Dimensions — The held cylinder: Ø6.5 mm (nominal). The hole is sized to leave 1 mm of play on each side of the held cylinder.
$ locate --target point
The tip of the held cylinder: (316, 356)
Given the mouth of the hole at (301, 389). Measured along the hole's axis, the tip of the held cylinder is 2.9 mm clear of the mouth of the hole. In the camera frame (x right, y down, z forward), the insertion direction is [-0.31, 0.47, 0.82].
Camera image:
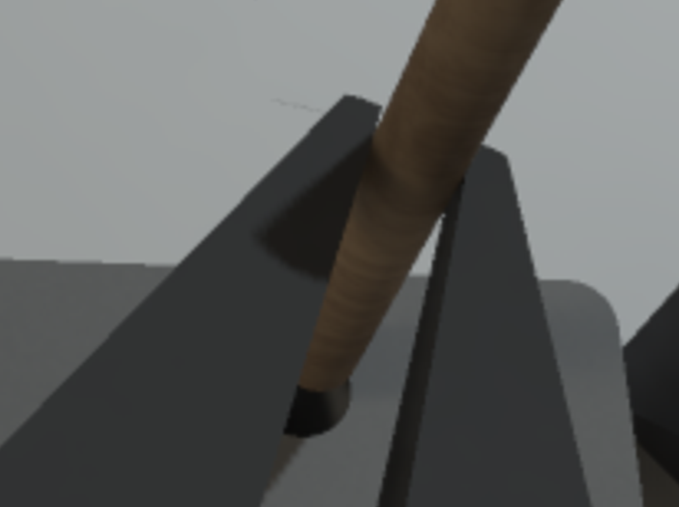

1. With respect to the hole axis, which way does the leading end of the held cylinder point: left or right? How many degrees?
Left, 0.5°
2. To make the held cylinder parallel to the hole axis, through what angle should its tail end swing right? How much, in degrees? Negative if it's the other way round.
-0.5
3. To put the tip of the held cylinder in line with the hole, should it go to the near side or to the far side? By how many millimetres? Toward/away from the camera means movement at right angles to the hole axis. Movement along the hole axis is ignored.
Near side, 1.9 mm
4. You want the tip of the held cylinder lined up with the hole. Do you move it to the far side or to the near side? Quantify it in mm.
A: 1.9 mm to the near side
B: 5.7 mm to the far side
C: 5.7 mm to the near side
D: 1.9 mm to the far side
A
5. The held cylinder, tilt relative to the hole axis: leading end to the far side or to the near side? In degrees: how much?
Far side, 0.4°
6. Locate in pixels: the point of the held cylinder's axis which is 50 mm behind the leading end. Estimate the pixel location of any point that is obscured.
(482, 29)
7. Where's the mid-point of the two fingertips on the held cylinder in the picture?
(417, 145)
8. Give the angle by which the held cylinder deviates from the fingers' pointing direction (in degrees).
58.8°
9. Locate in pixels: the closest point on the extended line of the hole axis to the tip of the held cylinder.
(307, 376)
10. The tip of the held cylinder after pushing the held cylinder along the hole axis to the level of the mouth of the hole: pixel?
(309, 370)
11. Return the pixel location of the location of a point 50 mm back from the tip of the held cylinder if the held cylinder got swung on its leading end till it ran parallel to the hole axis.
(477, 21)
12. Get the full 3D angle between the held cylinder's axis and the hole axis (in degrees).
0.7°
